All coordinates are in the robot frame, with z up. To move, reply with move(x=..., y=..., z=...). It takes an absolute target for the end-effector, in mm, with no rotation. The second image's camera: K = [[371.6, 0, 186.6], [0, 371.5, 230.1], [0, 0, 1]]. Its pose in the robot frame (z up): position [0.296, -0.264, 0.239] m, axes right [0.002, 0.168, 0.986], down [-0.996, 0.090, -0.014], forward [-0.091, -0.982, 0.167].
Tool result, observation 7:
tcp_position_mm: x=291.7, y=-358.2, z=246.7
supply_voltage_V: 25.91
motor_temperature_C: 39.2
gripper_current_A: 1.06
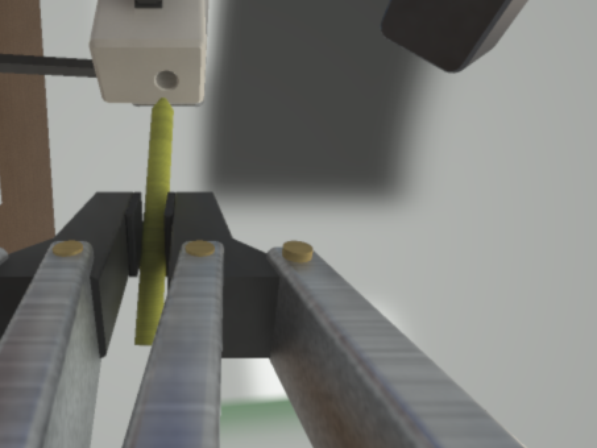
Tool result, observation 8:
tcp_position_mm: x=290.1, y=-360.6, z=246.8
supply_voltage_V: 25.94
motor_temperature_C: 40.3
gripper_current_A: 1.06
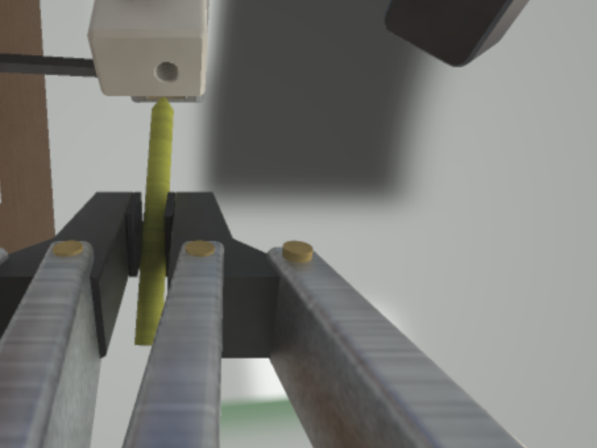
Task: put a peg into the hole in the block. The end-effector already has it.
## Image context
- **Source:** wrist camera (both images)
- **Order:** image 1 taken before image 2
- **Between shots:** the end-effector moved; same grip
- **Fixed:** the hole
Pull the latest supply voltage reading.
25.94 V
